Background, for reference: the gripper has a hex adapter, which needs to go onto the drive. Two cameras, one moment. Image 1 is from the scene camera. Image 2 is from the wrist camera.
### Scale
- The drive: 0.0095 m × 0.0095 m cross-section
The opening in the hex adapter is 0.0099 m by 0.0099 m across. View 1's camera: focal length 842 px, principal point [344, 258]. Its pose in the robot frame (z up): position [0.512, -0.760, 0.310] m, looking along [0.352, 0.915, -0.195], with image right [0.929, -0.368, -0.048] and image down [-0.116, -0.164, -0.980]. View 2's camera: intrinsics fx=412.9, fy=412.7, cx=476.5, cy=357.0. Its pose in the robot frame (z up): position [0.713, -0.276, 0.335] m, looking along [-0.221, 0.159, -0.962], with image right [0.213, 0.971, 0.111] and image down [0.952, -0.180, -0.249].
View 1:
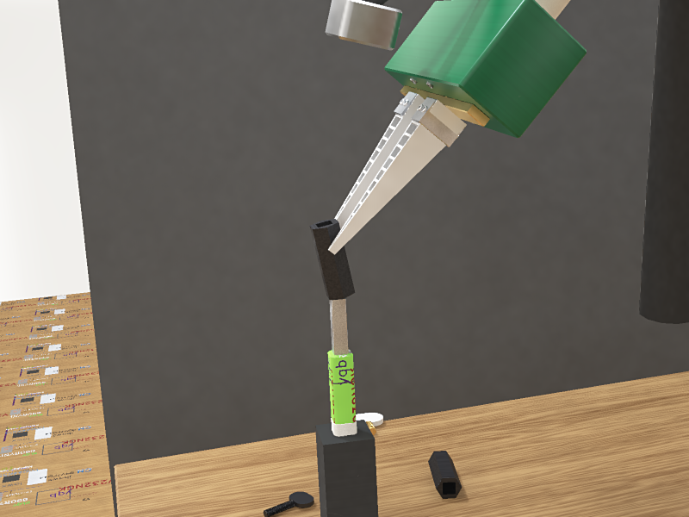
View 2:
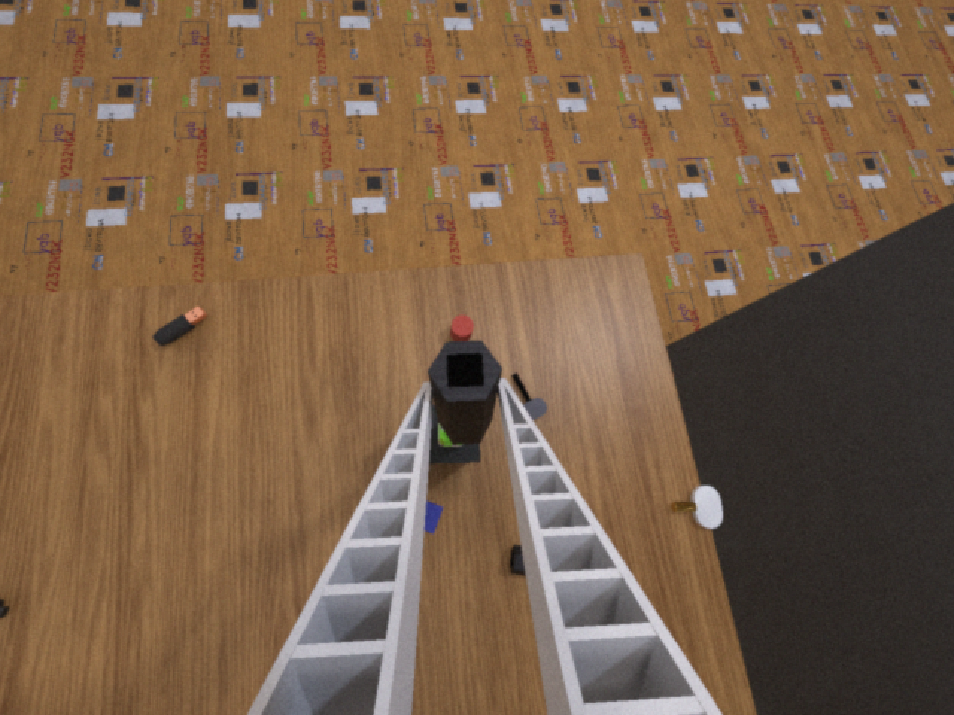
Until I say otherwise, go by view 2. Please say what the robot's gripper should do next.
Swing the hex adapter's upper end 4.9° to the right and 10.7° toward the bottom of the picture, pivoting on its leading end. Shift the hex adapter 0.5 mm to the left and 2.4 mm toward the top of the picture. Then guide it straight on.
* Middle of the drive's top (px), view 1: [337, 297]
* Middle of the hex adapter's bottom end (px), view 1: [340, 294]
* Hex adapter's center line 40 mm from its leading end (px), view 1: [327, 236]
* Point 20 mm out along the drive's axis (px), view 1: [335, 267]
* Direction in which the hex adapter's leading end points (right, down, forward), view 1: [0.22, 0.93, 0.30]
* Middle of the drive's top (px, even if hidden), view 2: [463, 415]
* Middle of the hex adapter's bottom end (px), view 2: [465, 421]
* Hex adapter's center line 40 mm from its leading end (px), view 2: [465, 381]
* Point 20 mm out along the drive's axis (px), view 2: [468, 408]
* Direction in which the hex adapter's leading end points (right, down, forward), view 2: [-0.02, 0.43, 0.90]
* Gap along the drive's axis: 2.1 mm
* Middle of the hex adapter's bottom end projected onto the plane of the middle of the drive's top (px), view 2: [465, 422]
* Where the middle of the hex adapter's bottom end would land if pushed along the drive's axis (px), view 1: [341, 297]

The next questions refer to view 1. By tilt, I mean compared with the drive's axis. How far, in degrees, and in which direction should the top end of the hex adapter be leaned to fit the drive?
9.9° to the right

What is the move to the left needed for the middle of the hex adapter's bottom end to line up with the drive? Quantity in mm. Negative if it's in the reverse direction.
2.3

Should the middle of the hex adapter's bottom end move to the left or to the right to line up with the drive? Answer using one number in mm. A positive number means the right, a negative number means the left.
-2.3
